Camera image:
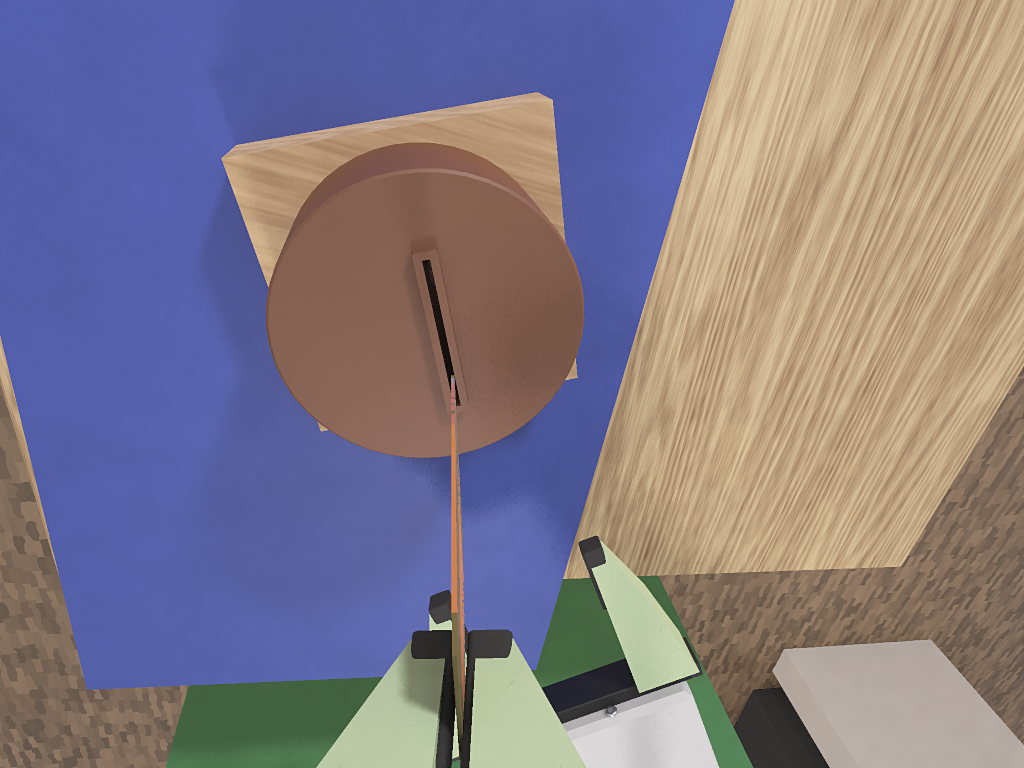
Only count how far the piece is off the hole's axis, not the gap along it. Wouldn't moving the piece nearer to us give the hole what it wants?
Yes
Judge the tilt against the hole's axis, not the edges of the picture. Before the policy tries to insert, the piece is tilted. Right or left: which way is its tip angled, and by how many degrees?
Right, 5 degrees
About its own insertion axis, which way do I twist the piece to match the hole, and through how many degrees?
Counterclockwise, through 8 degrees.
